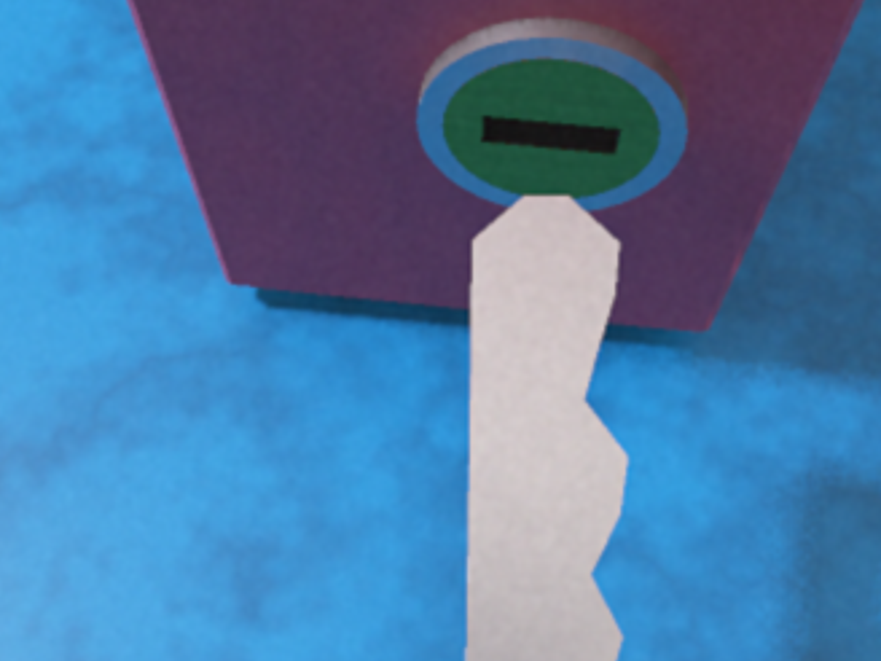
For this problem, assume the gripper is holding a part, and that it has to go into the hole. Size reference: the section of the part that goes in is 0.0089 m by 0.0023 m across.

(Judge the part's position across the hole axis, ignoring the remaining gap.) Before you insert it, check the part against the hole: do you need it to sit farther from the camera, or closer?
Farther

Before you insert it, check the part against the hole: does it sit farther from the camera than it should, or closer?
Closer

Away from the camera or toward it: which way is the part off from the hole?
toward

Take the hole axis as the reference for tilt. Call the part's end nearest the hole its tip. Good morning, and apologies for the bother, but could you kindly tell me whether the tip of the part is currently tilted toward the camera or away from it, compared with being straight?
Toward

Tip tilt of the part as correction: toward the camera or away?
As correction, the tip should be tilted 10° away from the camera.

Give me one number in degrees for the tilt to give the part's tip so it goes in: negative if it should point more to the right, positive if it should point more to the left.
-5°
